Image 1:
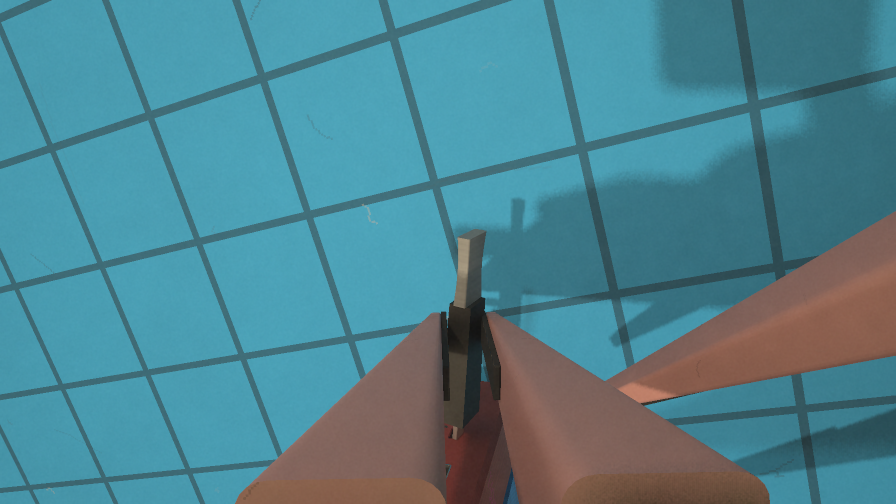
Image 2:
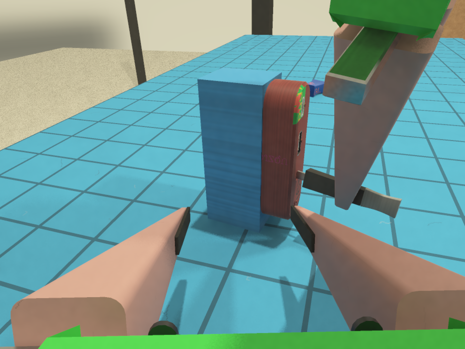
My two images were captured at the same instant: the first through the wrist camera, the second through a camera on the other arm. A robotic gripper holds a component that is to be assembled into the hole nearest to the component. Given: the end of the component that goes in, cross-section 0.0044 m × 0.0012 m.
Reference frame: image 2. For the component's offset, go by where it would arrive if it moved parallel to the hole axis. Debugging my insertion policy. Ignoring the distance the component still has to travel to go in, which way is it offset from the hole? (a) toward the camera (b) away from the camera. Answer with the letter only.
a

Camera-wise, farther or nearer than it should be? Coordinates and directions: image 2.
Nearer

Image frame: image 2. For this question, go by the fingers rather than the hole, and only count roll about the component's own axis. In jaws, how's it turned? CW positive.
+28.3°

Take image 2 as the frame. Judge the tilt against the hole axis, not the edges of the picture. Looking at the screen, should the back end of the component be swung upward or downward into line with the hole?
upward

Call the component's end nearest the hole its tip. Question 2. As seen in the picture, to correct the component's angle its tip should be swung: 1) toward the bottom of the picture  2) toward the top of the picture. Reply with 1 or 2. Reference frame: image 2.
1

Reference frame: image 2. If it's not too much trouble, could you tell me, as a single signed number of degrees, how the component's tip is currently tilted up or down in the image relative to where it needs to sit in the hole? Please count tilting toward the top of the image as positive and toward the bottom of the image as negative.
+7.2°

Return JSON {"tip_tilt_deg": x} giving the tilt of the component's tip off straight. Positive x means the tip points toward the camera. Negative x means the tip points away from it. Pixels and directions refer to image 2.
{"tip_tilt_deg": -9.3}

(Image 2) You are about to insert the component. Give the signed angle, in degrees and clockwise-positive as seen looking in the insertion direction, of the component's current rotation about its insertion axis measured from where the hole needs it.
+12.8°

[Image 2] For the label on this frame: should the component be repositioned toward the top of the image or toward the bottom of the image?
Bottom
